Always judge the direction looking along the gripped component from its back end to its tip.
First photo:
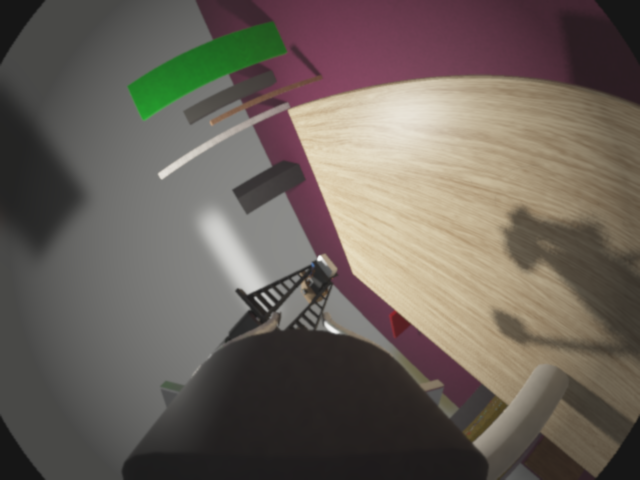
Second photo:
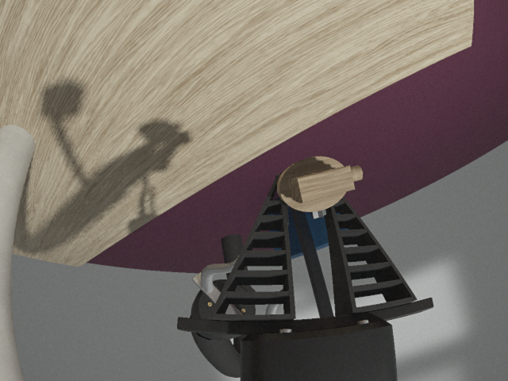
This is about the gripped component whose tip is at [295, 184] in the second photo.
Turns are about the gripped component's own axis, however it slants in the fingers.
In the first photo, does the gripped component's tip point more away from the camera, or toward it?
toward
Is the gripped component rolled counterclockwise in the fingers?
yes
